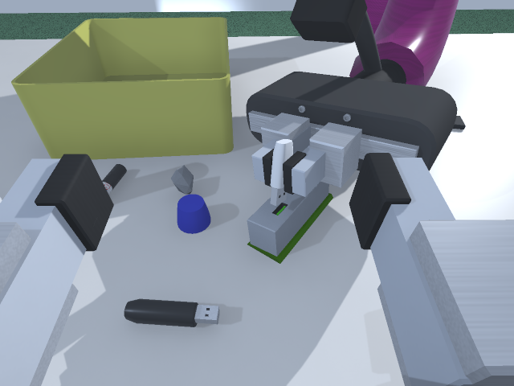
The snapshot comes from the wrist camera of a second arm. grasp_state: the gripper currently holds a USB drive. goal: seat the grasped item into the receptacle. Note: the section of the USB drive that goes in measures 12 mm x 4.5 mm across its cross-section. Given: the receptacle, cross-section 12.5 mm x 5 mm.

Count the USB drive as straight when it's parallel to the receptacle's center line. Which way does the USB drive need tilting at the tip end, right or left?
Right
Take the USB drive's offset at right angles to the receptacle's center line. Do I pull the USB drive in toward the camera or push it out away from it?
Push it out away from the camera, 2.6 mm.
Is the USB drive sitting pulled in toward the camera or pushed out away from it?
Pulled in toward the camera, 2.6 mm.
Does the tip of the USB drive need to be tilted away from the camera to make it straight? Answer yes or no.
yes
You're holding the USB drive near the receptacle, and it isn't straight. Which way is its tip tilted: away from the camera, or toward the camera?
toward
